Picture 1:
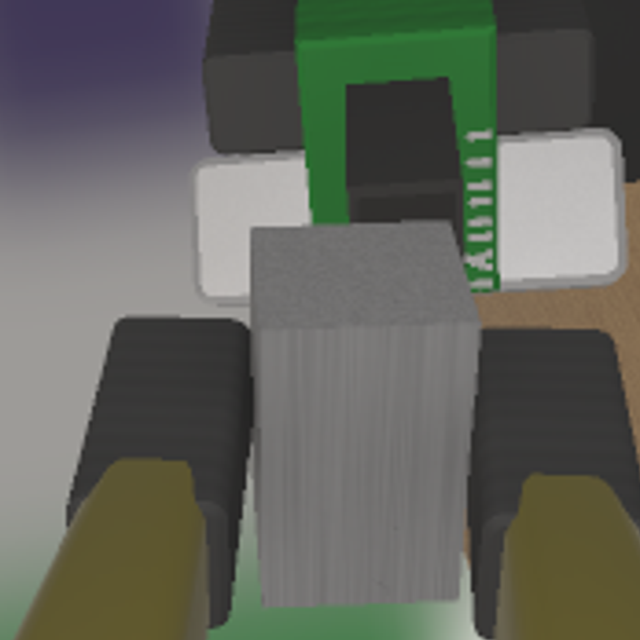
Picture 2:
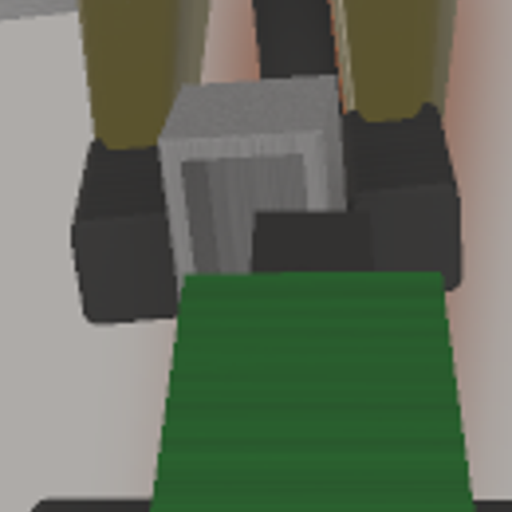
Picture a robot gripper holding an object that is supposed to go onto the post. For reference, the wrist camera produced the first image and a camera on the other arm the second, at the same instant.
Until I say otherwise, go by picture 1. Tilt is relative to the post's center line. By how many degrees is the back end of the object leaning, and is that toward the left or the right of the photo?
5°, toward the right.
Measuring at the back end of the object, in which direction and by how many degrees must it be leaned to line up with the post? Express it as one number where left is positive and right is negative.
+5°
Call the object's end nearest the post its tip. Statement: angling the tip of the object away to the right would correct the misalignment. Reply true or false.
true
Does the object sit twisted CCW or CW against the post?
It sits twisted 5° CW.
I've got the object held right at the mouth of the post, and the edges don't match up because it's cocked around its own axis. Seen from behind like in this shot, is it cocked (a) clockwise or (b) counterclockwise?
a
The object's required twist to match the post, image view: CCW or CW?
CCW
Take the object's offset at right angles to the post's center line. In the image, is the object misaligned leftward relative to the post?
Yes
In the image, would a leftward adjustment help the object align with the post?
No
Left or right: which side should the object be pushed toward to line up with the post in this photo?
right
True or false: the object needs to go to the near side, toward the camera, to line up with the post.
False
